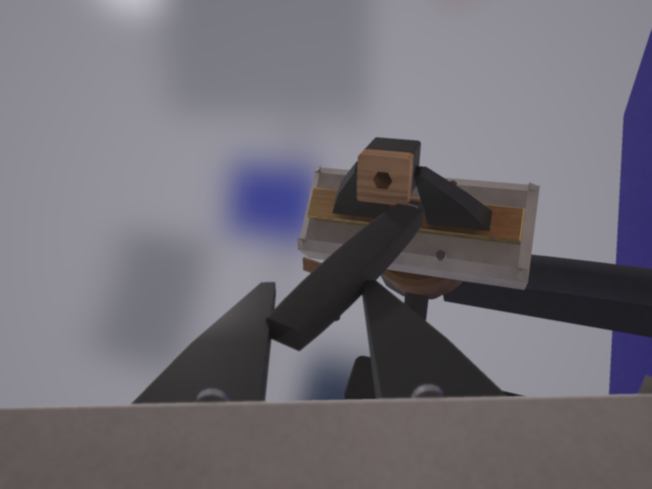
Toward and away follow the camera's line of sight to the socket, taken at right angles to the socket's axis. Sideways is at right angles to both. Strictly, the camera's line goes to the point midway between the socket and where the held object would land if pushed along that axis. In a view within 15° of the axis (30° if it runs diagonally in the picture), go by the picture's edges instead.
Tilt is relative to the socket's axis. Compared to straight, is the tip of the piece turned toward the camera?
Yes
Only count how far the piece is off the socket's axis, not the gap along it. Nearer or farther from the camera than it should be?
farther
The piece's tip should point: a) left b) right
a
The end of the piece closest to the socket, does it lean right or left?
It leans right.
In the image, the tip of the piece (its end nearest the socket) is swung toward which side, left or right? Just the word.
right
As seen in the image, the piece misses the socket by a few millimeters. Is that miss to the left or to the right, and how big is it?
To the right, 14.8 mm
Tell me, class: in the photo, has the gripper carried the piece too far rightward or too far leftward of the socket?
It has carried it too far rightward.
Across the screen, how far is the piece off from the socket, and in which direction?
14.8 mm to the right
